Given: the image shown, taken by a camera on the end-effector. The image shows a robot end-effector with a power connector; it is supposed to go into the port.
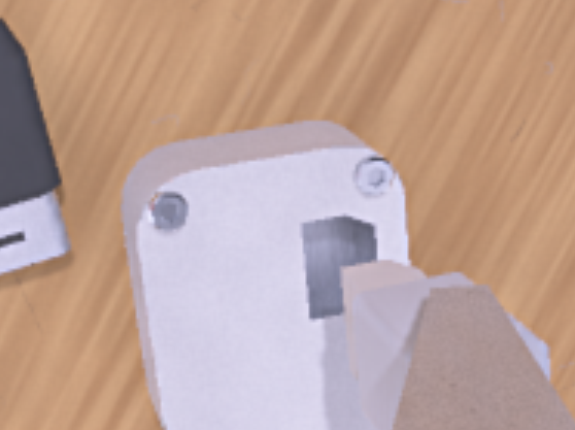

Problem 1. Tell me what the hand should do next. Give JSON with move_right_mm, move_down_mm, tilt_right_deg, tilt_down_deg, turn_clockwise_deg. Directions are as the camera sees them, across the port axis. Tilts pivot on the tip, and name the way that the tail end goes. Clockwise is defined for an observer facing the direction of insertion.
{"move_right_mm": 0.2, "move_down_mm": 0.0, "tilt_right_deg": 0, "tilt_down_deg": 0, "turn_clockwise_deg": 0}
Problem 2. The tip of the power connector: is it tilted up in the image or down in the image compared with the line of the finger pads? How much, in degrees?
0°
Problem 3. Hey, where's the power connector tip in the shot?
[382, 311]
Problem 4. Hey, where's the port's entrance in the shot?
[341, 265]
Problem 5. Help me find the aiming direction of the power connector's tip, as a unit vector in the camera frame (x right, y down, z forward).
[-0.35, -0.26, 0.90]
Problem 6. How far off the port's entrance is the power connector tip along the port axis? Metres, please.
0.0210 m
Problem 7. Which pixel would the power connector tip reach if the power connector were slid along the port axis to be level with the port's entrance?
[340, 265]
